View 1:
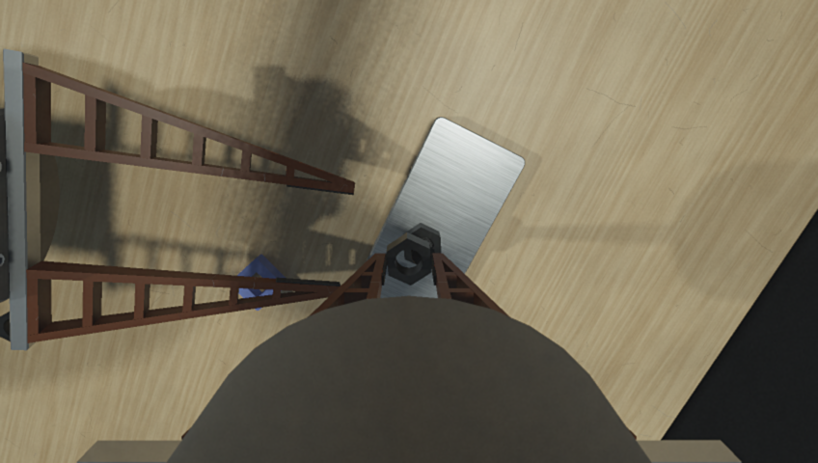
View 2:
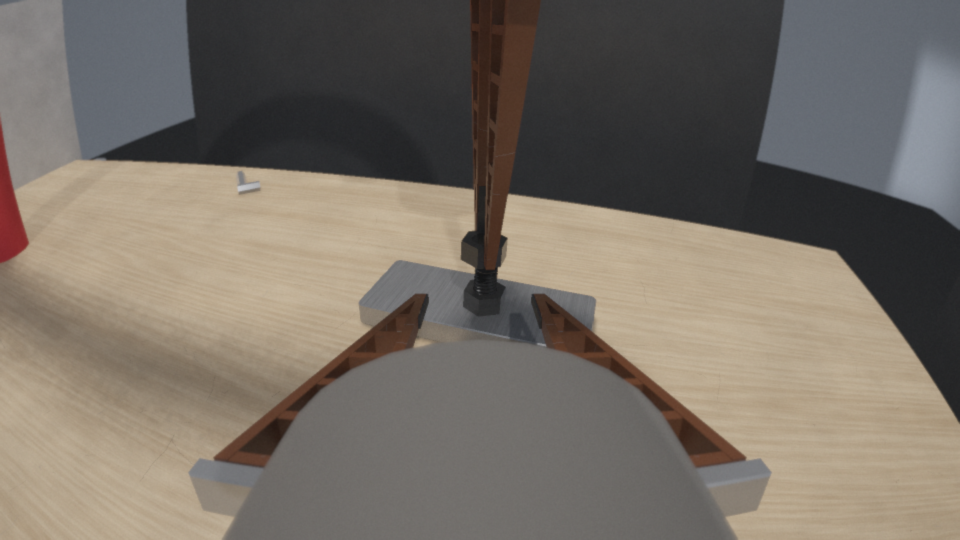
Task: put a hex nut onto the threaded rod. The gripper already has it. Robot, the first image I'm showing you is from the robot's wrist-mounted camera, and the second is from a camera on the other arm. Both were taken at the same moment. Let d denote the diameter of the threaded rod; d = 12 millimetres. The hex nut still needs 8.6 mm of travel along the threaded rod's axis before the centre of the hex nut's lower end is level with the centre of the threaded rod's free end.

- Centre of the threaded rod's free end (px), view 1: (423, 255)
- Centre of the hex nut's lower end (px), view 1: (408, 255)
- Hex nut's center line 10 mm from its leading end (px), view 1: (408, 262)
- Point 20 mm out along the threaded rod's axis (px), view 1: (424, 269)
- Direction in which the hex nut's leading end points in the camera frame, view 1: [0.00, -0.26, 0.97]
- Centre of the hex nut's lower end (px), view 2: (483, 258)
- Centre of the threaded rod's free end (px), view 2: (486, 266)
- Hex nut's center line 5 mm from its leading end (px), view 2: (484, 249)
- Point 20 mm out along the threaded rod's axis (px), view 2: (488, 230)
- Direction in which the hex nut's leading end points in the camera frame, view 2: [-0.05, 0.87, 0.50]
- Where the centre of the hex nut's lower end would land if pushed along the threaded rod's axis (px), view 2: (482, 274)
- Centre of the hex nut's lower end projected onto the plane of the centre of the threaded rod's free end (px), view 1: (408, 249)
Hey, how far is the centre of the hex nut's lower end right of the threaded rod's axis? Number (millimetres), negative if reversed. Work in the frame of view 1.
-6.7
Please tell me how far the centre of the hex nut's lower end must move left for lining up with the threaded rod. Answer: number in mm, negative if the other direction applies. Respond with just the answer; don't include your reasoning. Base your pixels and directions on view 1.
-6.7
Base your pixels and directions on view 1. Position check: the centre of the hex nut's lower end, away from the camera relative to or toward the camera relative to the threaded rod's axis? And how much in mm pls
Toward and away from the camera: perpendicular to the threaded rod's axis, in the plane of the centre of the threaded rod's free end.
Toward, 3.5 mm
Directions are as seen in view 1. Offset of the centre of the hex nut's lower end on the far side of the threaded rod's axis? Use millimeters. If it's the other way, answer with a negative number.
-3.5
